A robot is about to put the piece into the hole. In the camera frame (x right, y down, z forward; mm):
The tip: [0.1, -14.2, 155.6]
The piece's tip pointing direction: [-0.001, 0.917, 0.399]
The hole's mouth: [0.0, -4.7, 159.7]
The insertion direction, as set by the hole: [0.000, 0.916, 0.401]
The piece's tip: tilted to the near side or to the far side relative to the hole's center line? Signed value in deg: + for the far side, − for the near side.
0

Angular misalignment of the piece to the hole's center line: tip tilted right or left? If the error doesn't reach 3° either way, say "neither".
neither

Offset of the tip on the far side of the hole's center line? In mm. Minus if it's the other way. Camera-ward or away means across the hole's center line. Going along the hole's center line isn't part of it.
0.0
